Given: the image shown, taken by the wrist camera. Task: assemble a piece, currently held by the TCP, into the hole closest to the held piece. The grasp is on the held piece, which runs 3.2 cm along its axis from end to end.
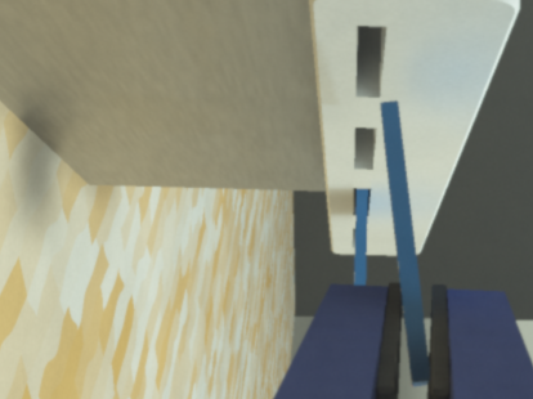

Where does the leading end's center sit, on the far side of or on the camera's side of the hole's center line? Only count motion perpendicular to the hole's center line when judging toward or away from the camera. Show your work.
Leading end at (390, 128), hole at (369, 65)
Gap along the axis ≈ 6.6 mm
Pushed straight in, it lands at (391, 79)
Its miss has a component of 13.4 px away from the camera
Scale that way ≈ 2.7 px/mm
Offset = 13.4 / 2.7 = 5.0 mm
Answer: far side
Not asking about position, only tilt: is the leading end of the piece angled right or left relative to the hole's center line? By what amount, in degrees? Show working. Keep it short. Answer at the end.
Leading end at (390, 128)
30 mm back along its center line: (418, 367)
If it were straight, that would be at (386, 368)
The difference has a component of 32.2 px right
At about 8.31 px/mm, that's 32.2 / 8.31 = 3.9 mm
Its back end leans asin(3.9 / 30) = 7° that way, so its leading end points left
Answer: left, 7°
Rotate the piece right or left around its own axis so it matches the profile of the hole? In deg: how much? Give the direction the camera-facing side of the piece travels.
right, 3°
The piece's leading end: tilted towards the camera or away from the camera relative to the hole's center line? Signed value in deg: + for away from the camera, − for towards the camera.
-1
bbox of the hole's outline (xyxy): [355, 25, 386, 97]
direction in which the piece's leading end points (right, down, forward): [-0.12, -0.97, 0.20]
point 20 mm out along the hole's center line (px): (366, 224)
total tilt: 7°
